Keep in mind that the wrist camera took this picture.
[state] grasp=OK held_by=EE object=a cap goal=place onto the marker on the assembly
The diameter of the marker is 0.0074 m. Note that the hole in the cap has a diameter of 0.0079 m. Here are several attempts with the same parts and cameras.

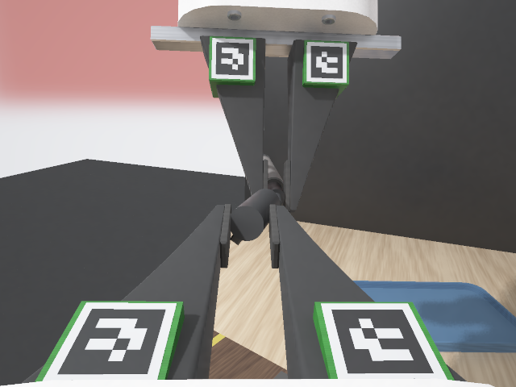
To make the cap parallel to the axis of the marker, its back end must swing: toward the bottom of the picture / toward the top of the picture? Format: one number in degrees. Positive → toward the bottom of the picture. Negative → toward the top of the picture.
1

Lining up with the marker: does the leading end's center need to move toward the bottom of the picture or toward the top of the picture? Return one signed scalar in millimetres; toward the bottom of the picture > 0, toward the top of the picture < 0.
1

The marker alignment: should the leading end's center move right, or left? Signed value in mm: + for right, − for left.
5

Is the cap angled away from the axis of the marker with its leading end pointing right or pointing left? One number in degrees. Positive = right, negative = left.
14

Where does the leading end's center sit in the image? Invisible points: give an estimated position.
(265, 202)

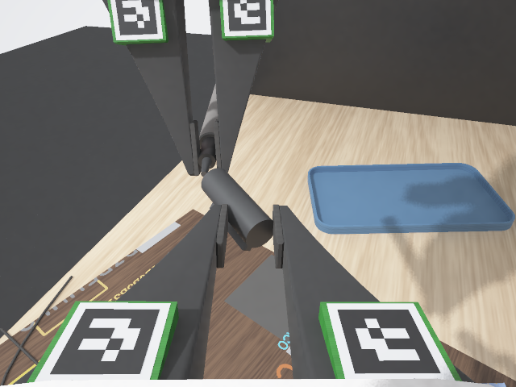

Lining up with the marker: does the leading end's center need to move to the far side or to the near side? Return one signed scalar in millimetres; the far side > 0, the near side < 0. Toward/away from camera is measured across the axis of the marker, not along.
3

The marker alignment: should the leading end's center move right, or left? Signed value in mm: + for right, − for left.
-4

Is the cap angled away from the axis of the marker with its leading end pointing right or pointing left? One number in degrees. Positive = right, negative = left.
-32

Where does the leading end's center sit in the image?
(214, 180)

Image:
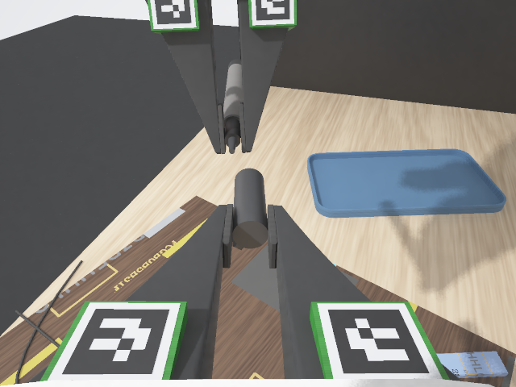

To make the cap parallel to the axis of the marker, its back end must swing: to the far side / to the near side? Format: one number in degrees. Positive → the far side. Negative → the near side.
0

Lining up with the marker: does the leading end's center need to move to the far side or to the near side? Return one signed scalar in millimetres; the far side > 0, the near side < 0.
0

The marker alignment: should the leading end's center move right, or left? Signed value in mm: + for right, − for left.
-7

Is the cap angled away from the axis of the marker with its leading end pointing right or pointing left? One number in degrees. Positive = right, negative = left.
0

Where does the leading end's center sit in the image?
(249, 180)
